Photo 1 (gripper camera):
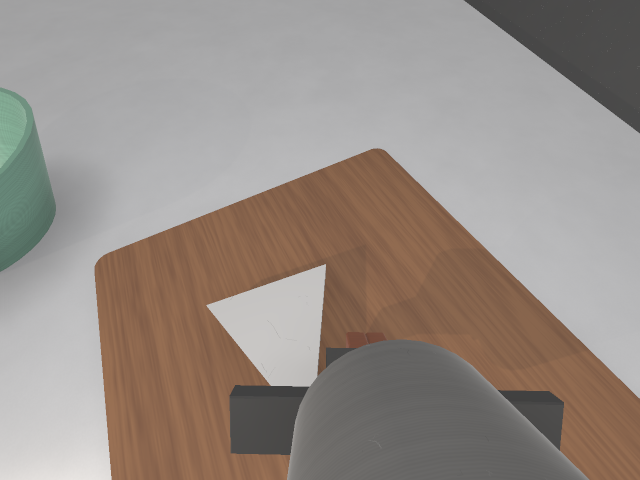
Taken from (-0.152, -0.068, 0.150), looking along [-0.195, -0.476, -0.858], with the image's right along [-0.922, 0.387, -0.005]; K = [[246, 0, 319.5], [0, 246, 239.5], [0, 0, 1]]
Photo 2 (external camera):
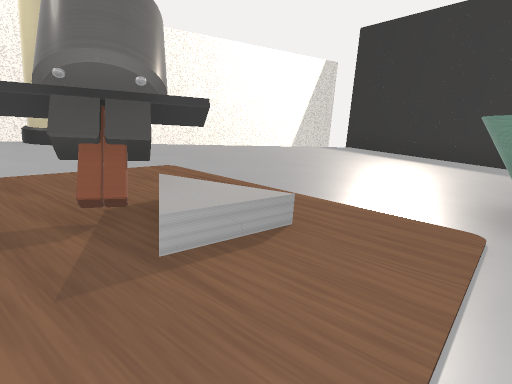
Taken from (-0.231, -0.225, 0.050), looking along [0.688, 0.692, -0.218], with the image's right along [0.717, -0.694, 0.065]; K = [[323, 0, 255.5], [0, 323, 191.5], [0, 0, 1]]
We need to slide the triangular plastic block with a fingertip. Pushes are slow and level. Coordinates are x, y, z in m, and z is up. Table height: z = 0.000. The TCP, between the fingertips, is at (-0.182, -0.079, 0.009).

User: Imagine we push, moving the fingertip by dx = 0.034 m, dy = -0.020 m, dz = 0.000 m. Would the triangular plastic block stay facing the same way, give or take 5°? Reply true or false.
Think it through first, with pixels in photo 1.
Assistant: The push goes from (364, 342) to (292, 331).
In photo 1, it goes mostly left.
The center of mass is at (282, 328).
The push's line passes through the center of mass.
Pushing left, through the center of mass, slides it with almost no turn.
Answer: true

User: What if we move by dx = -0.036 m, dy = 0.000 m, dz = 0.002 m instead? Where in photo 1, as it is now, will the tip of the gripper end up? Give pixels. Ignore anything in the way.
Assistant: (422, 314)

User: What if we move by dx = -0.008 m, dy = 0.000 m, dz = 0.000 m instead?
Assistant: (378, 336)

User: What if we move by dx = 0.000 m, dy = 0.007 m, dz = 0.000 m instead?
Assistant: (371, 356)
